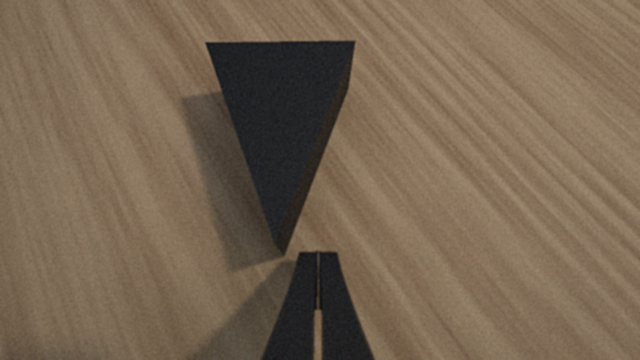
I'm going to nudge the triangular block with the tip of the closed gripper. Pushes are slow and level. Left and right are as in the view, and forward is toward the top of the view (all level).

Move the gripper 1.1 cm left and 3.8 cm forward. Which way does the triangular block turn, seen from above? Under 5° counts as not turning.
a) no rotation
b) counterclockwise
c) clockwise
c
